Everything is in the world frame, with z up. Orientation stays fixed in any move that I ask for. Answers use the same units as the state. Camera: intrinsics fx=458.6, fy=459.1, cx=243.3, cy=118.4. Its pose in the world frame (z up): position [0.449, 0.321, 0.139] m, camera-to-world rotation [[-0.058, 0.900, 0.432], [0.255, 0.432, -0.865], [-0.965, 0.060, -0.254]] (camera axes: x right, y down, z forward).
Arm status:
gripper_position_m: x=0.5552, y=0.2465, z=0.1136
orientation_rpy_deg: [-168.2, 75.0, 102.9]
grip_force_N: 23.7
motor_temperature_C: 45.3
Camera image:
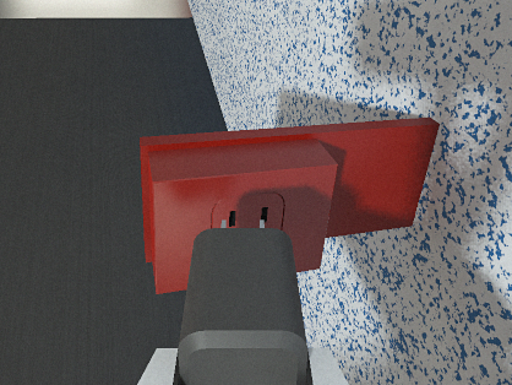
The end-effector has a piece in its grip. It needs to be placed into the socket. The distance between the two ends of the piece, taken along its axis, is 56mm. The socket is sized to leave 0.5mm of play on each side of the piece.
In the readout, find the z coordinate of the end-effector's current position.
0.1136

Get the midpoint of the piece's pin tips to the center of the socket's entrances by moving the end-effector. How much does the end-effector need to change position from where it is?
x=0.0095, y=-0.0167, z=-0.0069

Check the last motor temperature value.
45.3 C
